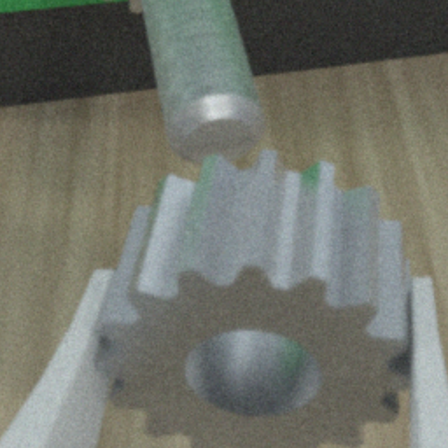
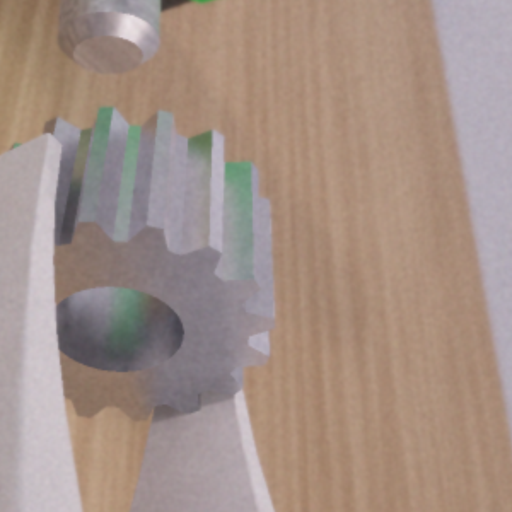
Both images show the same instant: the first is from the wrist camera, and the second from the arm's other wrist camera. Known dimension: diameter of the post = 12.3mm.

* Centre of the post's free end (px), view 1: x=219, y=142
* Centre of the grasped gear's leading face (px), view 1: x=269, y=256
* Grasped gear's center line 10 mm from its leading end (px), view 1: x=259, y=332
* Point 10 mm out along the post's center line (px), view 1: x=234, y=203
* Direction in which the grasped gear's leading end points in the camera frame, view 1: [0.03, -0.58, 0.82]
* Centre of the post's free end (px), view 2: x=108, y=55
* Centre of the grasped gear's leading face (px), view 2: x=130, y=212
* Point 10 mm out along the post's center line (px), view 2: x=105, y=129
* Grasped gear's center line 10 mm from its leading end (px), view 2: x=121, y=288
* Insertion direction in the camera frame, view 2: [-0.03, -0.81, 0.59]
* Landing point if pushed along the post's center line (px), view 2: x=133, y=57
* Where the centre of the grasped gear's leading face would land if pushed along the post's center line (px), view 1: x=234, y=126
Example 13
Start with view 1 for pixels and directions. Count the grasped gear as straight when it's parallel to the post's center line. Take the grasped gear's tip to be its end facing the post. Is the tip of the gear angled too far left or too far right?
Too far right
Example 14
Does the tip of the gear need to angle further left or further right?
Further left
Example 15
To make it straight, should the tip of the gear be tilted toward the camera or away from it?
The tip should be tilted 9.3° toward the camera.
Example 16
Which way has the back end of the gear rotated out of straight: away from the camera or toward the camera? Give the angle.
Toward the camera, 9.3°
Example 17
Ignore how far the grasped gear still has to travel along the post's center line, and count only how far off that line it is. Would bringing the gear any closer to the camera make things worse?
Yes
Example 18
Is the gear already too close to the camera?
Yes
